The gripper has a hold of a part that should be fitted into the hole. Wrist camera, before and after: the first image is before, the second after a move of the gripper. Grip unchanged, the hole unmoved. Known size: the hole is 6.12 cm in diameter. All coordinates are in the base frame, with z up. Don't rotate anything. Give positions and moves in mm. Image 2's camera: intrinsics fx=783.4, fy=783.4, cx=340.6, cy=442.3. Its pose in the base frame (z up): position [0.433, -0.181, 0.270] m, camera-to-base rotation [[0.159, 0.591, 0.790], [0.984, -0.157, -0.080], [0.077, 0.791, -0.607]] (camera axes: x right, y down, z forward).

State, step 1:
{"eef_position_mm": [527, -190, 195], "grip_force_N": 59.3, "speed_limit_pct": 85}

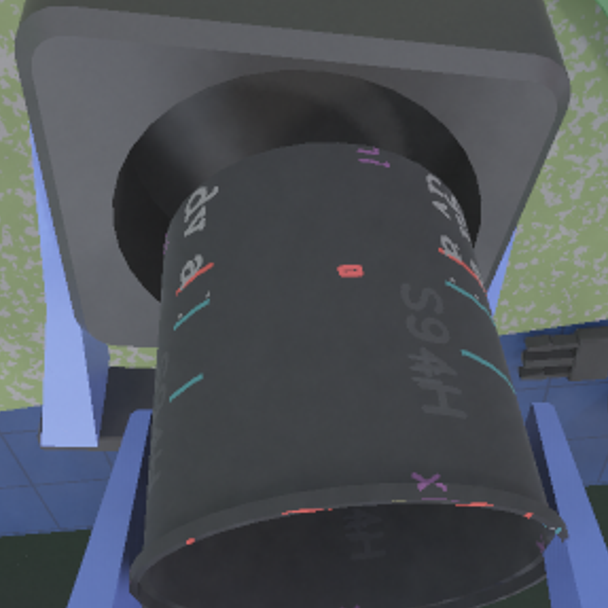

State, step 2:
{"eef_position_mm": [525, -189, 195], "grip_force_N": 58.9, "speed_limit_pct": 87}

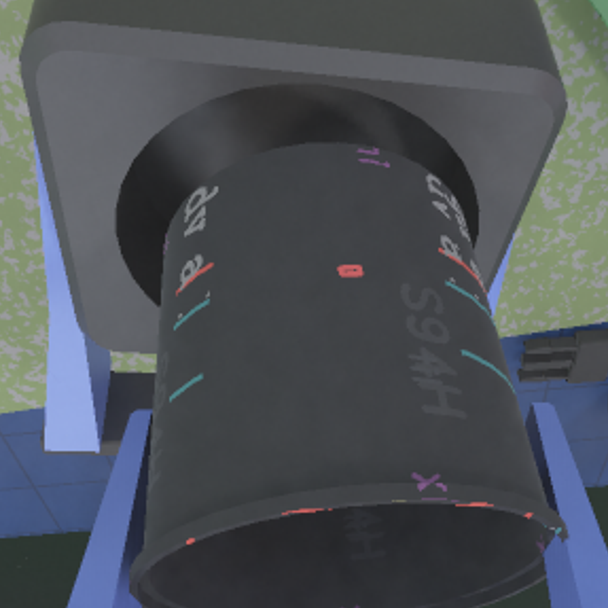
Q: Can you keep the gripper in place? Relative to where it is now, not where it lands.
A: [0, 0, 0]

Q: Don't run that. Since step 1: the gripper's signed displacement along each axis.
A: [-2, 1, 0]

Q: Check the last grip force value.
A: 58.9 N
